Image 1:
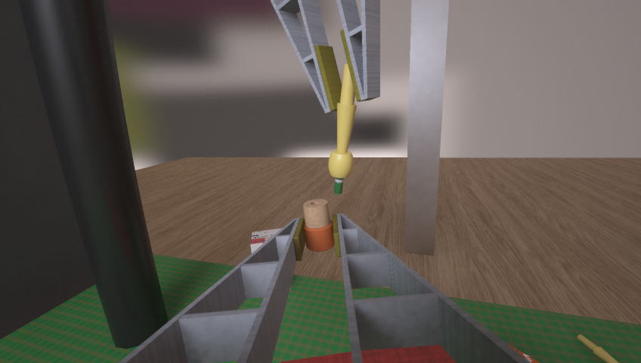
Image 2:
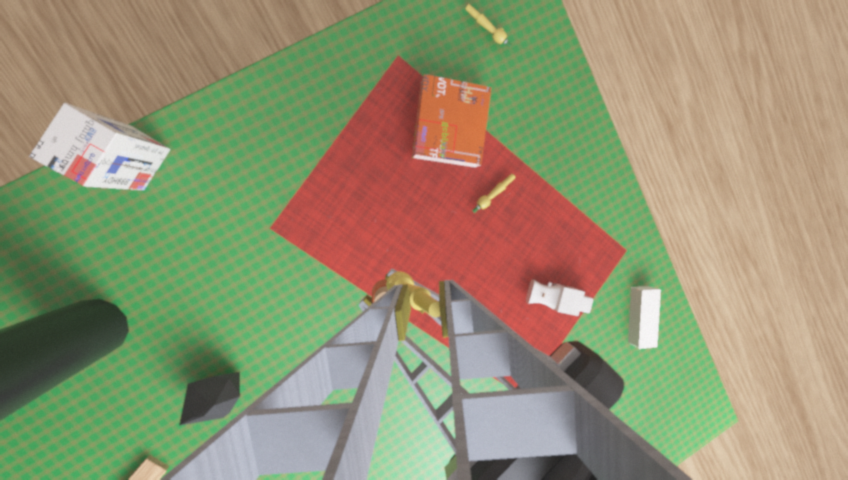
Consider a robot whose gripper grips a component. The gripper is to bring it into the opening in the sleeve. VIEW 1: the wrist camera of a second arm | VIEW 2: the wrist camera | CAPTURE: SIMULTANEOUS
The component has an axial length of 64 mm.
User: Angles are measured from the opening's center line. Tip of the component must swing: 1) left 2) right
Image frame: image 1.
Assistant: 2

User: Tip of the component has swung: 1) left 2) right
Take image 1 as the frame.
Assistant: 1

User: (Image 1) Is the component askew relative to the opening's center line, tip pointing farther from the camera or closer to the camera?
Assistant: Farther

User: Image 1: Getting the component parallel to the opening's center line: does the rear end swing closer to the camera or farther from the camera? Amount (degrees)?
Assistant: Farther, 7.9 degrees

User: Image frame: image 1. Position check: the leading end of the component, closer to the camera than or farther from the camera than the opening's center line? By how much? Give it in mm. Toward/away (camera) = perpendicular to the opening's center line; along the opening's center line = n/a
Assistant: Farther, 7 mm

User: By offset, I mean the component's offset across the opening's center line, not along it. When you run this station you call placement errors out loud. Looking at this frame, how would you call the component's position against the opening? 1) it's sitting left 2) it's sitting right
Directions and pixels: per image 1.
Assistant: 2
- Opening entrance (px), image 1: [315, 203]
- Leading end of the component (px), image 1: [337, 192]
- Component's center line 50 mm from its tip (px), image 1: [347, 96]
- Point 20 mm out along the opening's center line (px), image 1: [310, 165]
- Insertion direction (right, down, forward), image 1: [0.12, 0.96, 0.25]
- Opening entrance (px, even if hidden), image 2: [385, 303]
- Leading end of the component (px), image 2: [391, 278]
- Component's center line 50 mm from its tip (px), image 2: [423, 300]
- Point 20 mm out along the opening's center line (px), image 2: [387, 315]
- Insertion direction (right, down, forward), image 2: [-0.13, -0.14, 0.98]
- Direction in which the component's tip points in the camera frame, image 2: [-0.35, -0.08, 0.93]
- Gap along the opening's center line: 2 mm
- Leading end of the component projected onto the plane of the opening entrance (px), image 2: [391, 277]
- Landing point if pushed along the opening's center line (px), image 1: [338, 195]
